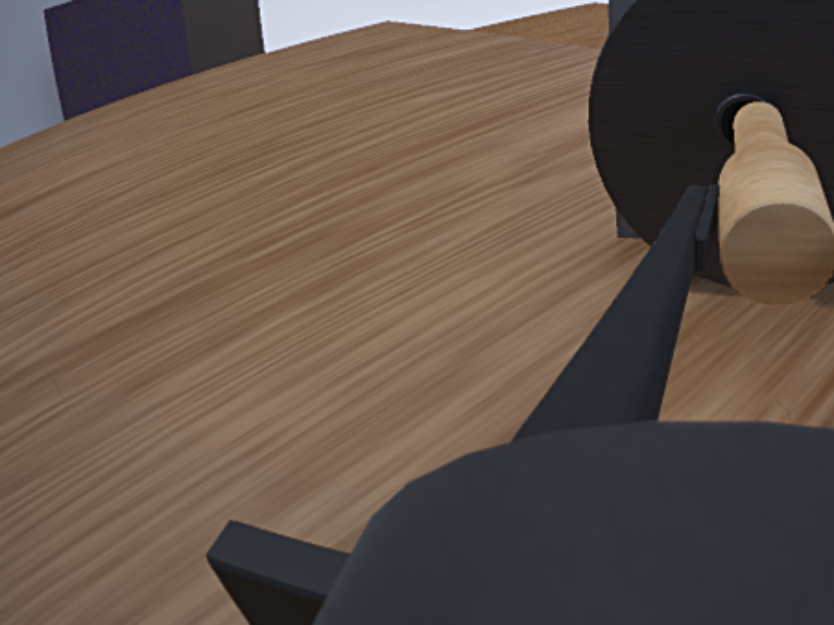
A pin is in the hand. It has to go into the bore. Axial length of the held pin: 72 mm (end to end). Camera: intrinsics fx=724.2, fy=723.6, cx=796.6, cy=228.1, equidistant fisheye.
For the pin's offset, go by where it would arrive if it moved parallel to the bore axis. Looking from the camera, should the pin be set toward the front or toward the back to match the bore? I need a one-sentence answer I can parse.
It should be set toward the back.
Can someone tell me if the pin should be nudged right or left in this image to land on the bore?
It should be nudged left.
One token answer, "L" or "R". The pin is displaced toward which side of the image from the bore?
R
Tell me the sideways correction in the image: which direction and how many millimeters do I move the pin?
Left, 3.4 mm
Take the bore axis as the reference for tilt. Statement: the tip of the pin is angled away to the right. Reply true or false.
false
